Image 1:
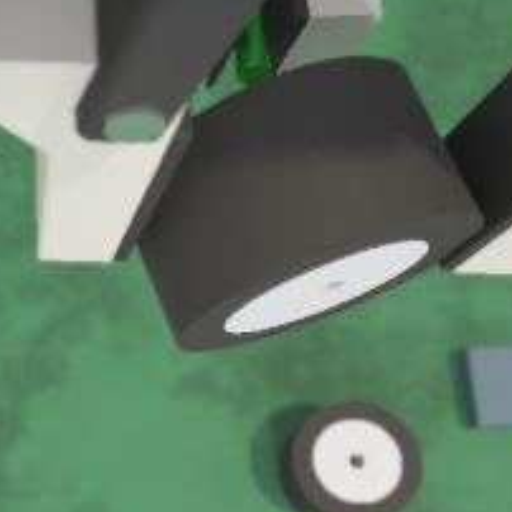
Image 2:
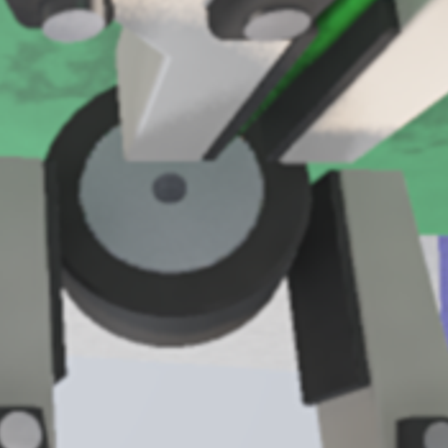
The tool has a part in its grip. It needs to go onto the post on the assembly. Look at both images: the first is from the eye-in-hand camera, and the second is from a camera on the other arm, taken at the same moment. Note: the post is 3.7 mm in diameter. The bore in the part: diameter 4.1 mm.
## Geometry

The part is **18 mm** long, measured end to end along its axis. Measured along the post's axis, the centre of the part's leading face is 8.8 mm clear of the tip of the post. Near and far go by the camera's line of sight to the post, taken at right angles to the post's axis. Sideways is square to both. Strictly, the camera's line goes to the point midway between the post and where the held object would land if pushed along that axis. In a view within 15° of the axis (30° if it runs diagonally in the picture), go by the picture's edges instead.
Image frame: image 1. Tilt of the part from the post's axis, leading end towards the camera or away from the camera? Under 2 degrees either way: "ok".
Towards
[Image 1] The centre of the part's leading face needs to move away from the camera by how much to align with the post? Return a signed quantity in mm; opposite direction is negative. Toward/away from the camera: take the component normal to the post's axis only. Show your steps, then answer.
Image 1: leading end at (255, 142), post at (254, 82)
Image 2: leading end at (169, 188), post at (206, 143)
Let g be the gap along the axis, d the offset away from image 1's camera, and s the offset to the right in image 1
s ≈ -0.4 mm
In image 1 it looks 6.3 mm out along the axis: 0.85 g + 0.52 d = 6.3
In image 2 it looks 6.6 mm out along the axis: 0.54 g - 0.77 d - 0.33 s = 6.6
Solving: g = 8.8 mm, d = -2.2 mm
So: 2.2
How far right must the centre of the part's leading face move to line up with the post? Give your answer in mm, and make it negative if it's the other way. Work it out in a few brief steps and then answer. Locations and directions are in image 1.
Leading end at (255, 142), post at (254, 82)
Gap along the axis ≈ 8.8 mm
Pushed straight on, it lands at (249, 71)
Its miss has a component of 3.7 px left
Scale that way ≈ 9.57 px/mm
Offset = 3.7 / 9.57 = 0.4 mm
So: 0.4
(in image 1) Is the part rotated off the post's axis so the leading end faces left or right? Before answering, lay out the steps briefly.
Leading end at (255, 142)
10 mm back along its center line: (292, 223)
If it were straight, that would be at (262, 226)
The difference has a component of 30.8 px right
At about 10.17 px/mm, that's 30.8 / 10.17 = 3.0 mm
Its rear end leans asin(3.0 / 10) = 17° that way, so its leading end points left
So: Left
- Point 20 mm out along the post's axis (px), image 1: (267, 245)
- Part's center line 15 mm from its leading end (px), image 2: (167, 227)
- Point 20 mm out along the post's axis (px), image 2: (145, 206)
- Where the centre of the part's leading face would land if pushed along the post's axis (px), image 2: (198, 159)
